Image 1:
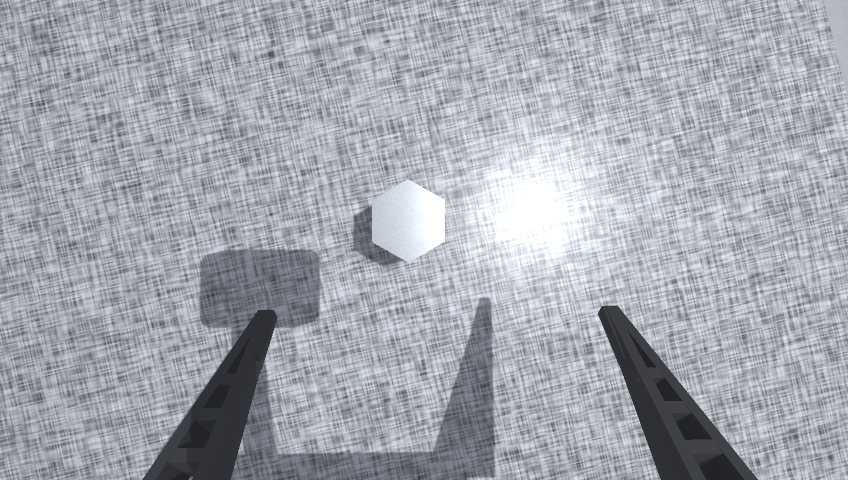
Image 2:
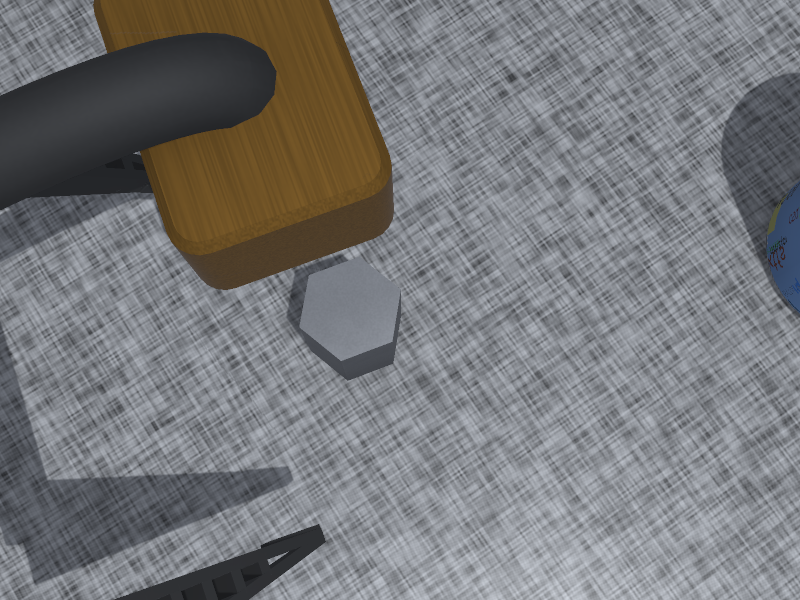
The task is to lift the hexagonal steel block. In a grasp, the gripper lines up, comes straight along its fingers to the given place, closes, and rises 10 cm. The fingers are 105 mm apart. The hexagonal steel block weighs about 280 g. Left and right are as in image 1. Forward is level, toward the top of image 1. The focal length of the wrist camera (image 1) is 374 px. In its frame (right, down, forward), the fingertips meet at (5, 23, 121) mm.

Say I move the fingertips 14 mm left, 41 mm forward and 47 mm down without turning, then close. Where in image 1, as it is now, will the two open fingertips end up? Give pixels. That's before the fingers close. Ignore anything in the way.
(284, 202) and (517, 199)

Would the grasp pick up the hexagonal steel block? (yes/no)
yes
